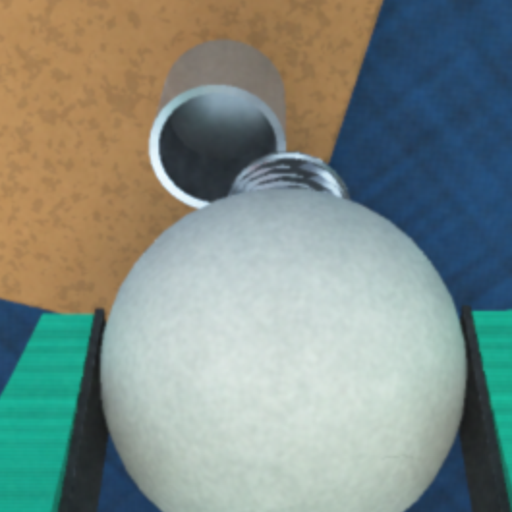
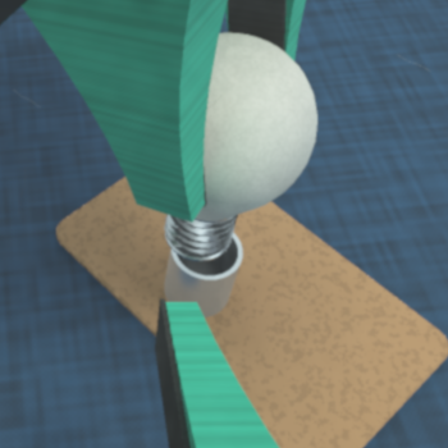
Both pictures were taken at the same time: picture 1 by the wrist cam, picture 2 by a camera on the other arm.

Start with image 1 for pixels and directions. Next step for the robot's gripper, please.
Shift the held light bulb 10 mm left. Then guide it straight in.
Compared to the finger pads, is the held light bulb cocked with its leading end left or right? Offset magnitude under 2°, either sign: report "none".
none
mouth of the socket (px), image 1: (217, 149)
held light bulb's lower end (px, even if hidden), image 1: (289, 207)
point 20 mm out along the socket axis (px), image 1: (210, 207)
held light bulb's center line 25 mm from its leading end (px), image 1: (285, 301)
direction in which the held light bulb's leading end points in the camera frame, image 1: [0.01, -0.42, 0.91]
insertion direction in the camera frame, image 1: [-0.01, -0.42, 0.91]
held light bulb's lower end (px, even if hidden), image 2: (196, 235)
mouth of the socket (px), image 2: (206, 249)
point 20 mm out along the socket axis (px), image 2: (217, 206)
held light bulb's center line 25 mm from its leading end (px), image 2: (212, 169)
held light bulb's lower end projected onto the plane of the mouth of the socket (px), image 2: (188, 274)
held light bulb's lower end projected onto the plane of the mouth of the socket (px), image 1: (288, 152)
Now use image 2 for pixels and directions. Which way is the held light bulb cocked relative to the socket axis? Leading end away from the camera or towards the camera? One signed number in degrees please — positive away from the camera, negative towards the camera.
-1
